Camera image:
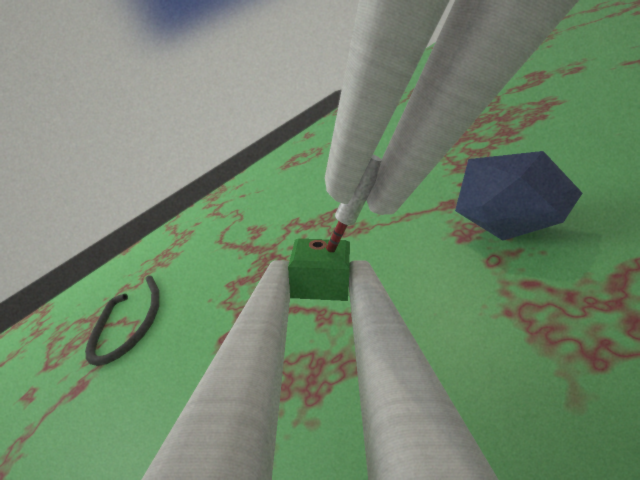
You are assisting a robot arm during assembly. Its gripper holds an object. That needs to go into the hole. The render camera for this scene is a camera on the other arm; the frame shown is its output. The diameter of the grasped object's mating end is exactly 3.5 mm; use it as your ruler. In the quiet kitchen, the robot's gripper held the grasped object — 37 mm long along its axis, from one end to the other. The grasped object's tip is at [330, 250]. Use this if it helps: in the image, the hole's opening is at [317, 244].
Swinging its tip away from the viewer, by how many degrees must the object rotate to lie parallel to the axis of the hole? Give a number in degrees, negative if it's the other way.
-2

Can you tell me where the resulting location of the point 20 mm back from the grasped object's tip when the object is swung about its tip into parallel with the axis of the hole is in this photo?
[330, 199]

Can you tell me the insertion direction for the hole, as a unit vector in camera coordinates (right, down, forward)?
[0.00, 0.85, 0.53]

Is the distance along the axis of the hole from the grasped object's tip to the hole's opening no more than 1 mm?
Yes

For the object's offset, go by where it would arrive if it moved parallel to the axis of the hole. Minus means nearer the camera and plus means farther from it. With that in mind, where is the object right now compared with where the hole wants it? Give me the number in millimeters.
-4.6 mm

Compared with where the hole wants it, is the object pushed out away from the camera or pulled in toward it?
Pulled in

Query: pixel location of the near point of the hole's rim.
[317, 247]

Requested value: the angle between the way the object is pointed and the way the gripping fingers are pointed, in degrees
0

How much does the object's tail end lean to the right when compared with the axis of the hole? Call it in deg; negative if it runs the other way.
20

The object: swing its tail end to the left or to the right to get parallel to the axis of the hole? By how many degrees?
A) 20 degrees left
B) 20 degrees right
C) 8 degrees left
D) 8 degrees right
A

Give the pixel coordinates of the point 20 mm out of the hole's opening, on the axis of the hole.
[317, 195]

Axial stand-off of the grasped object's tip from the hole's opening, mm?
0.6 mm

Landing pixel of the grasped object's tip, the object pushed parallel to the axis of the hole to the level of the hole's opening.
[330, 251]

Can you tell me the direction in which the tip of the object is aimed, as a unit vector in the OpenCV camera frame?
[-0.35, 0.78, 0.53]
